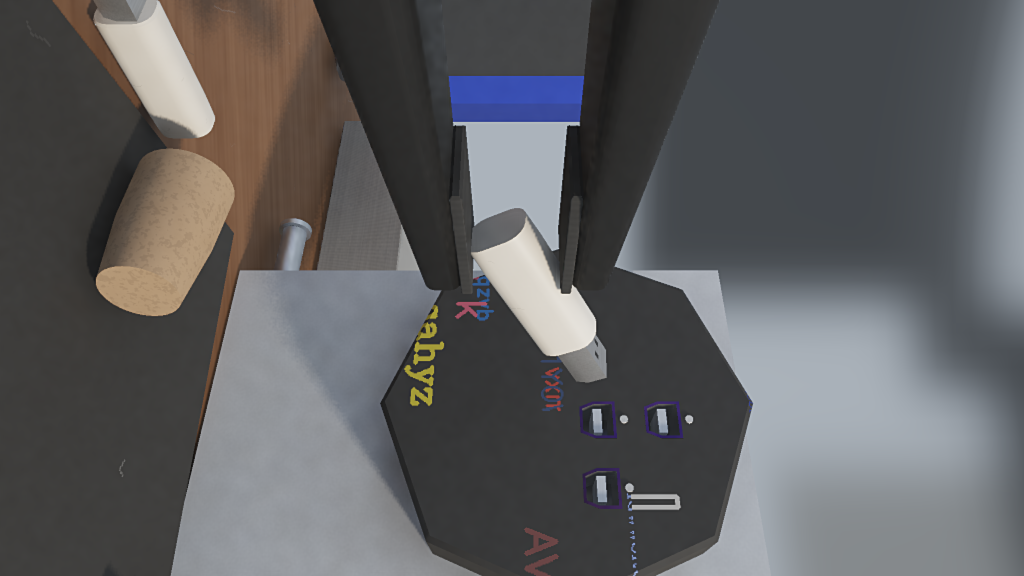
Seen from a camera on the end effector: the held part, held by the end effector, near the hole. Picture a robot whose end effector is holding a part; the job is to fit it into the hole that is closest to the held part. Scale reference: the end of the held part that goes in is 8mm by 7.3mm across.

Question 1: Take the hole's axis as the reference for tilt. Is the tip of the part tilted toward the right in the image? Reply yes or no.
yes

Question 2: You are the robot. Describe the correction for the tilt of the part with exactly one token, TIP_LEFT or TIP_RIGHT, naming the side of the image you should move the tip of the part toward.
TIP_LEFT

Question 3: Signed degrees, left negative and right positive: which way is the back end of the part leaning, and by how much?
-31°

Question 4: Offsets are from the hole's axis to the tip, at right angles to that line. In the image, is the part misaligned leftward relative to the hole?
Yes

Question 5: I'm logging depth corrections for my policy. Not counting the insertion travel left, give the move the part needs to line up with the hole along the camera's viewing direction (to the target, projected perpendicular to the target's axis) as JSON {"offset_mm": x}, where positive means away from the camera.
{"offset_mm": -0.9}

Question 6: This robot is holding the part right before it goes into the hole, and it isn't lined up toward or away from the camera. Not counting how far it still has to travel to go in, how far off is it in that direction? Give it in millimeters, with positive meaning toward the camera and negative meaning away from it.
-0.9 mm

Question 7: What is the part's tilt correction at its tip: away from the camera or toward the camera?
The tip needs 8° away from the camera.

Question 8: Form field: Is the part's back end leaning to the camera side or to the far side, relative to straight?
The back end leans 8° to the far side.
